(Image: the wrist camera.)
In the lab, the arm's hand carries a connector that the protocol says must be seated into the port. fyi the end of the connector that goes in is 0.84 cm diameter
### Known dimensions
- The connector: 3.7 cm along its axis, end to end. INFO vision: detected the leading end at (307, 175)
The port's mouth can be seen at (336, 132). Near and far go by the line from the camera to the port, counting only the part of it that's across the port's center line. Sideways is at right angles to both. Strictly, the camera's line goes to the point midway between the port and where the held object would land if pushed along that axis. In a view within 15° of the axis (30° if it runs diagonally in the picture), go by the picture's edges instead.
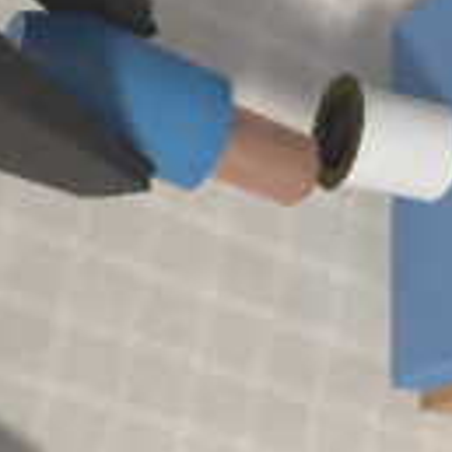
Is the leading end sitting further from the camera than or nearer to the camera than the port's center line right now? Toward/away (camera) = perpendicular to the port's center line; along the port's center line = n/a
nearer
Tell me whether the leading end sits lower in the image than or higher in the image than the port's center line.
lower
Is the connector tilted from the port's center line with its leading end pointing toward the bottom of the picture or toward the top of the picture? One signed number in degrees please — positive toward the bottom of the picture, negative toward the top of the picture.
10
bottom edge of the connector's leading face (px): (299, 199)
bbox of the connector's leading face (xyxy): [294, 151, 320, 199]
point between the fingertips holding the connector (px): (123, 105)
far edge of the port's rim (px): (320, 129)
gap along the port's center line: 7.3 mm
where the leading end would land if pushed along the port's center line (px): (360, 185)
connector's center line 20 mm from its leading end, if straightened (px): (150, 144)
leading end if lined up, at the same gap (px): (284, 121)
